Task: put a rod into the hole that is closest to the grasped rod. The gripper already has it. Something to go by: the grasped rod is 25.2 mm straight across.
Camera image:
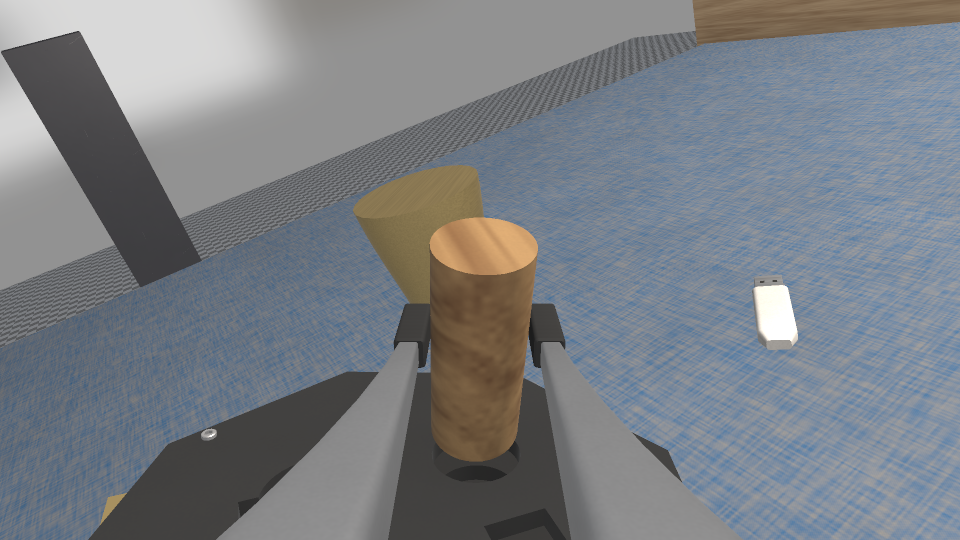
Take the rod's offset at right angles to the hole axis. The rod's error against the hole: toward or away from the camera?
Away
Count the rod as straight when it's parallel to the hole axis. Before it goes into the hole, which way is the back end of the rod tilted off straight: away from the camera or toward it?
The back end is tilted 14° toward the camera.
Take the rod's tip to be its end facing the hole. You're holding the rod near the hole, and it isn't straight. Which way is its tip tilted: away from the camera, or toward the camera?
away
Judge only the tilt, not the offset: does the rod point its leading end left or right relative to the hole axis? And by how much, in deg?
Left, 2°
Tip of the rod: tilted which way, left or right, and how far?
2° to the left
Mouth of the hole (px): [476, 452]
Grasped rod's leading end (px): [474, 425]
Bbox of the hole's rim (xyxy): [431, 426, 520, 482]
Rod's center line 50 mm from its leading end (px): [481, 287]
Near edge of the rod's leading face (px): [473, 461]
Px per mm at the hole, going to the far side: 2.2
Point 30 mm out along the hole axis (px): [475, 360]
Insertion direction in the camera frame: [0.00, 0.94, 0.34]
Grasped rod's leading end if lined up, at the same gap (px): [476, 434]
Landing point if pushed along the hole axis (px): [474, 443]
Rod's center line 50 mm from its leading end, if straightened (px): [473, 264]
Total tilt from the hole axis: 15°
